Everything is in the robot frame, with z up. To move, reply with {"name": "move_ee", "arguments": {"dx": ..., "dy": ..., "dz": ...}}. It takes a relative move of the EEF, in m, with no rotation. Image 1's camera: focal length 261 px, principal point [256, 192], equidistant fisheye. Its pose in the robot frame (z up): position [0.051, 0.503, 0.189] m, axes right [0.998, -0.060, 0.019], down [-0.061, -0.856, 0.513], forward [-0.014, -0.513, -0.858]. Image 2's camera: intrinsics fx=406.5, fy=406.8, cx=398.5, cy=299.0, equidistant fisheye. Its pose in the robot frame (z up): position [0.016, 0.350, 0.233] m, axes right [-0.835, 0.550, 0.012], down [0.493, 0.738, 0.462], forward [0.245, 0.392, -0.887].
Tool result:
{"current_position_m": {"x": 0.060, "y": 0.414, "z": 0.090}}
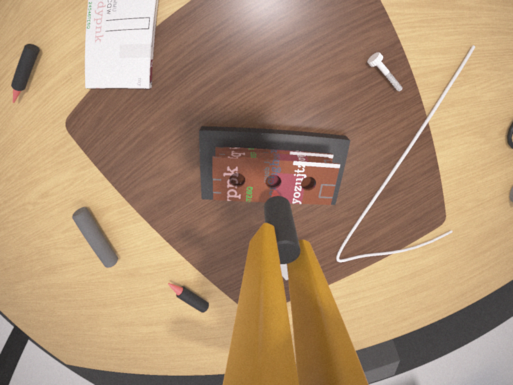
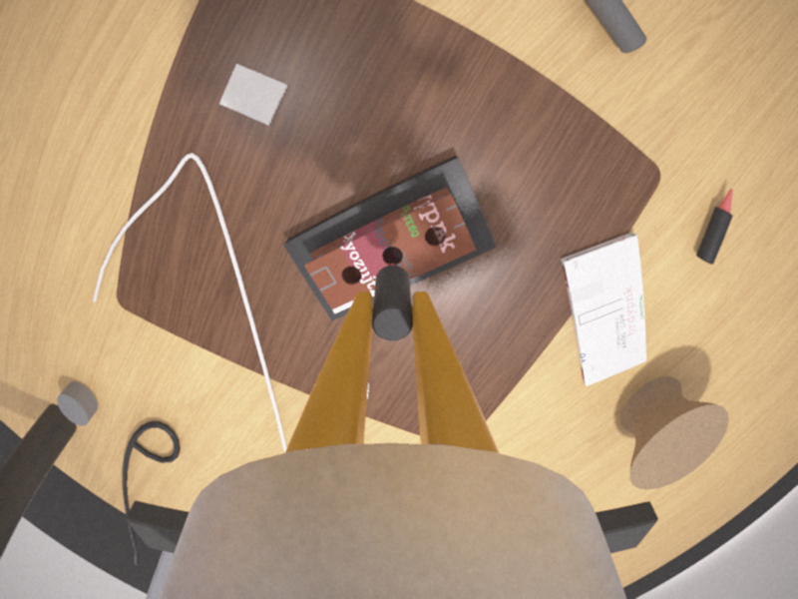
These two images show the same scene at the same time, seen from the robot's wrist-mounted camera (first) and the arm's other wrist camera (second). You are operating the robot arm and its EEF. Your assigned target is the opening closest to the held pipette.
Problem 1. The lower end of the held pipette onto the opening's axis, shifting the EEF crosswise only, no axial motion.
{"name": "move_ee", "arguments": {"dx": 0.000, "dy": 0.000, "dz": 0.000}}
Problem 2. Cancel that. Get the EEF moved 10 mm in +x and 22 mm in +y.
{"name": "move_ee", "arguments": {"dx": 0.010, "dy": 0.022, "dz": 0.000}}
